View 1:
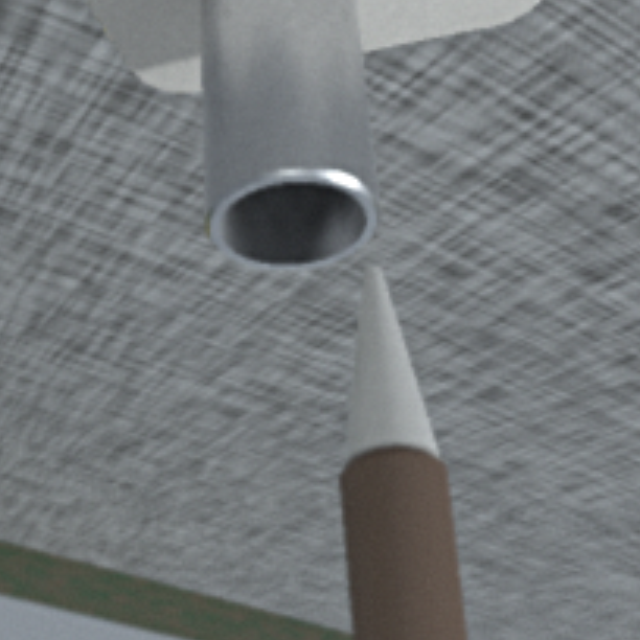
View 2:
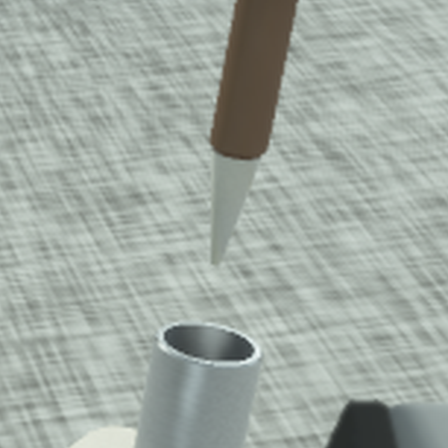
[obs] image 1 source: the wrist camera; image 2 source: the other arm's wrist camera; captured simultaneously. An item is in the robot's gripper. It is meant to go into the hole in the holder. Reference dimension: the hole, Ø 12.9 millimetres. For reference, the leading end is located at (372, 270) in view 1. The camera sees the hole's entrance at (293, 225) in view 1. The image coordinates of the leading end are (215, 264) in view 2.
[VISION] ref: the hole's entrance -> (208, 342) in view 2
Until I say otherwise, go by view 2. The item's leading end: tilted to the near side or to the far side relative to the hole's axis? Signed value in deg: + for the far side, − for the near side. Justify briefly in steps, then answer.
Leading end at (215, 264)
30 mm back along its center line: (253, 67)
If it were straight, that would be at (253, 67)
The difference has a component of 0.0 px to the far side
At about 1.84 px/mm, that's 0.0 / 1.84 = 0.0 mm
Its back end leans asin(0.0 / 30) = 0° that way
Answer: 0

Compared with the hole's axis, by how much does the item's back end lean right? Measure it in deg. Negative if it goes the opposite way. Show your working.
Leading end at (215, 264)
30 mm back along its center line: (253, 67)
If it were straight, that would be at (253, 67)
The difference has a component of 0.0 px left
At about 7.43 px/mm, that's 0.0 / 7.43 = 0.0 mm
Its back end leans asin(0.0 / 30) = 0° that way
Answer: 0

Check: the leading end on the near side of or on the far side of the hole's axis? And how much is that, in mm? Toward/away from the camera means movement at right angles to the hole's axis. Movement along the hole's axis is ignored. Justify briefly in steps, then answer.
View 2: leading end at (215, 264), hole at (208, 342)
View 1: leading end at (372, 270), hole at (293, 225)
Let g be the gap along the axis, d the offset away from view 2's camera, and s the offset to the right in view 2
s ≈ -1.2 mm
In view 2 it looks 11.5 mm out along the axis: 0.92 g + 0.39 d = 11.5
In view 1 it looks 6.0 mm across the axis (right is positive): 0.83 d + 0.55 s = 6.0
Solving: g = 9.1 mm, d = 8.0 mm
Answer: 8.0 mm to the far side
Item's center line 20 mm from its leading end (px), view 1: (395, 494)
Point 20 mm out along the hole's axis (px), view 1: (308, 424)
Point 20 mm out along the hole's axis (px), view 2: (234, 214)
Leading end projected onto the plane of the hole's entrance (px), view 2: (204, 320)
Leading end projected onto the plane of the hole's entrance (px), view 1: (362, 183)
